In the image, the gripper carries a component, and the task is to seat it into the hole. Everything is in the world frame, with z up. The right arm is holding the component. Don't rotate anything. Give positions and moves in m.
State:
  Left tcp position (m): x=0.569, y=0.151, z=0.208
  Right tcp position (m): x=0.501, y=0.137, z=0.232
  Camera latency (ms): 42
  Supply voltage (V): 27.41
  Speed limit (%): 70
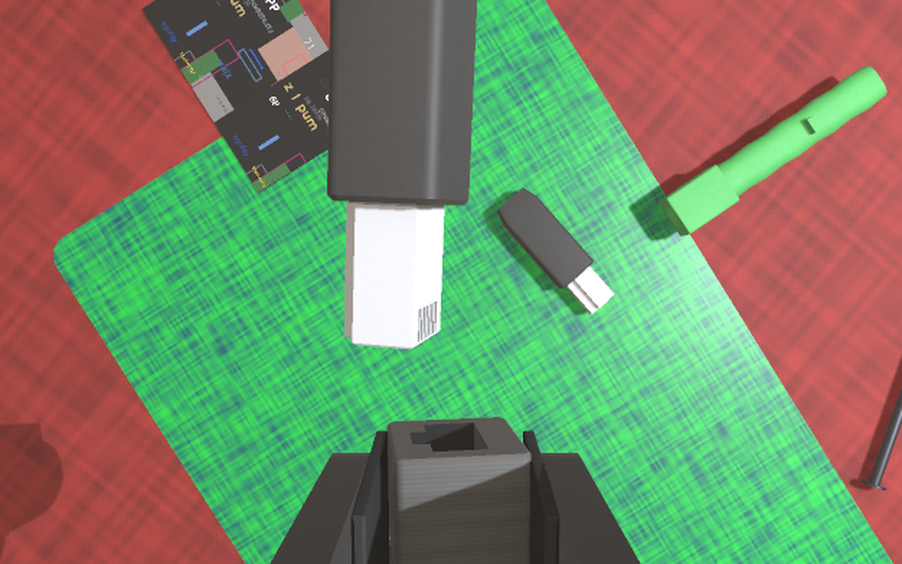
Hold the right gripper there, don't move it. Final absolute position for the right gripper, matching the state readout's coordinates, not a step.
x=0.501, y=0.137, z=0.232
